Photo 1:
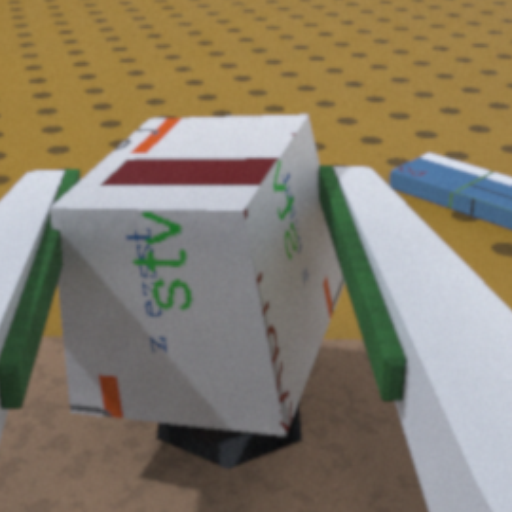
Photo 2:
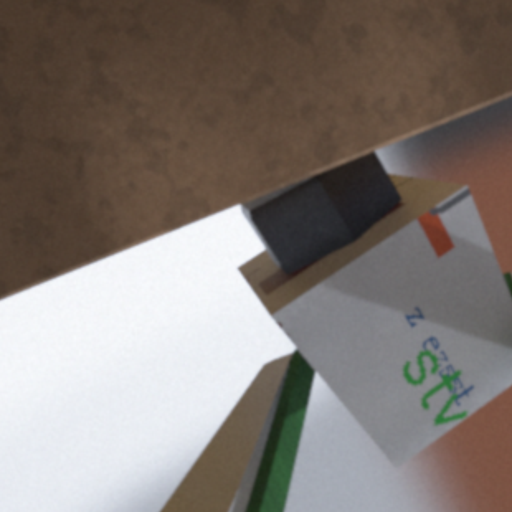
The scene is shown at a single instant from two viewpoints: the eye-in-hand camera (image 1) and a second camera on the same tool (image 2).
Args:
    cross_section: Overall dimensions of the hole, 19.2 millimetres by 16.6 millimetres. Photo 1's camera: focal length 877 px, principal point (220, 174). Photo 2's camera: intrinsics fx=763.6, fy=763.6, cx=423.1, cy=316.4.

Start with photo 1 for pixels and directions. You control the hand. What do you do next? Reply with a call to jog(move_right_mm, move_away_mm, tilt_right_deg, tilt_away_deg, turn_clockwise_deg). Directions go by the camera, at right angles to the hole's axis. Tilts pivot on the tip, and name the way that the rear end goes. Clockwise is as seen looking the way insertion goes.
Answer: jog(0.1, -0.2, 8, 0, -17)
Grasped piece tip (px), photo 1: (229, 397)
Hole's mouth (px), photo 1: (229, 413)
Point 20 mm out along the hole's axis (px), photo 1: (229, 271)
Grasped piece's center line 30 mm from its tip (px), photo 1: (192, 174)
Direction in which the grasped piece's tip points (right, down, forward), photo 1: [0.14, 0.92, 0.37]
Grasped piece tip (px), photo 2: (299, 172)
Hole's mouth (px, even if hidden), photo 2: (291, 155)
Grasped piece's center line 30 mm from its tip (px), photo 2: (423, 371)
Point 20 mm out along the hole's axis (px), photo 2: (358, 305)
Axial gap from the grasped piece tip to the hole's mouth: 0.0022 m
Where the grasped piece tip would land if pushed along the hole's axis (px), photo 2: (291, 155)
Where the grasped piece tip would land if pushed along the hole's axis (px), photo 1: (229, 411)
